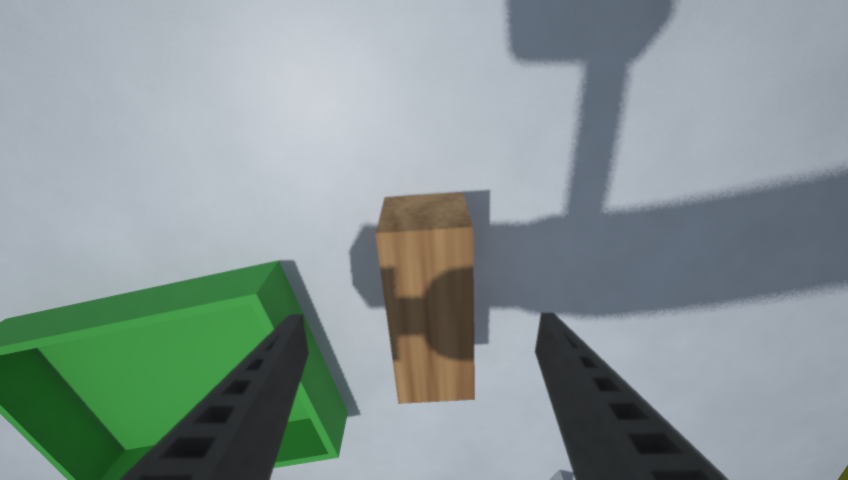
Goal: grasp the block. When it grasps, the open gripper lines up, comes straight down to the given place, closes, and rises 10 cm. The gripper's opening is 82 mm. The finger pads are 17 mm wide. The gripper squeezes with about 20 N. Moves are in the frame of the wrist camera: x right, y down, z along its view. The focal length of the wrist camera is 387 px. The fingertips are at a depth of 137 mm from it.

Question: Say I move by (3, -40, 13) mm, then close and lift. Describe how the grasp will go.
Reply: It's held firmly, and lifts cleanly.
